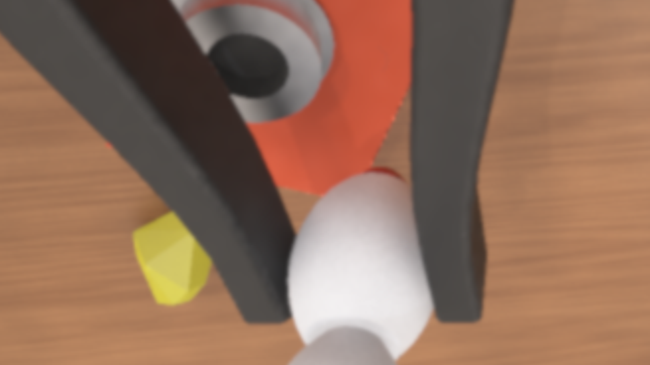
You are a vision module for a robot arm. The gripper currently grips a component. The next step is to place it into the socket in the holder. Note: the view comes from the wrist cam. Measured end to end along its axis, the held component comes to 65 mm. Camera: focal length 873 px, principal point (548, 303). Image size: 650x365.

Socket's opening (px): (247, 67)
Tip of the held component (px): (383, 181)
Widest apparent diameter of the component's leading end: 42 px
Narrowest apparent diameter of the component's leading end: 28 px
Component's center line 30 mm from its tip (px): (358, 314)
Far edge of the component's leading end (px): (383, 195)
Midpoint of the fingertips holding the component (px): (370, 292)
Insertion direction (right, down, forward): [-0.17, -0.78, 0.60]
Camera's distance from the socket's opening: 14.9 cm
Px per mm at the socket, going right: 6.8
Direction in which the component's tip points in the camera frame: [0.02, -0.80, 0.60]
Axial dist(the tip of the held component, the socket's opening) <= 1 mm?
Yes
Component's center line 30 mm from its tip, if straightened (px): (394, 311)
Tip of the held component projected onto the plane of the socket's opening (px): (383, 177)
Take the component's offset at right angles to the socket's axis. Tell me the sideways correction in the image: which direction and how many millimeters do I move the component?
Left, 21.7 mm
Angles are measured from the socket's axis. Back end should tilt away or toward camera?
toward
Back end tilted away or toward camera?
away
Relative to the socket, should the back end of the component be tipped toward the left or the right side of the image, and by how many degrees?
Toward the right side, 11 degrees
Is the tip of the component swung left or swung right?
It's swung right.
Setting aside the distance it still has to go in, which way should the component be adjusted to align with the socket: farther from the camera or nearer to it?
Nearer
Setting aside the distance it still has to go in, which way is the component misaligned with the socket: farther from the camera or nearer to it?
Farther
